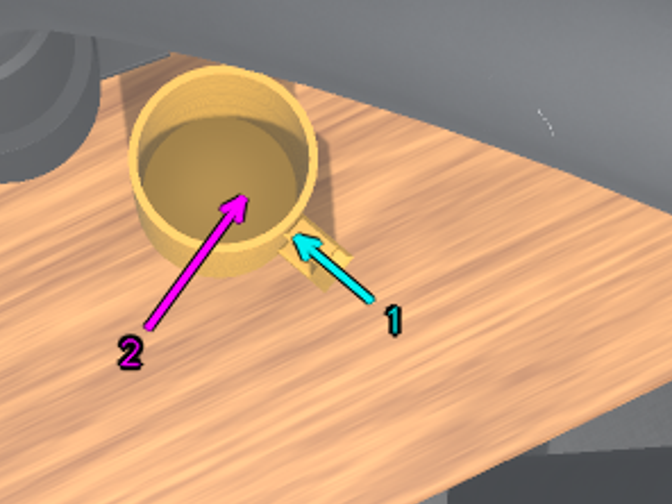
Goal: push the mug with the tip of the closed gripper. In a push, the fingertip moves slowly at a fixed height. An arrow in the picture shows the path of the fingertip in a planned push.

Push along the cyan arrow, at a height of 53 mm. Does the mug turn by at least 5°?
No.
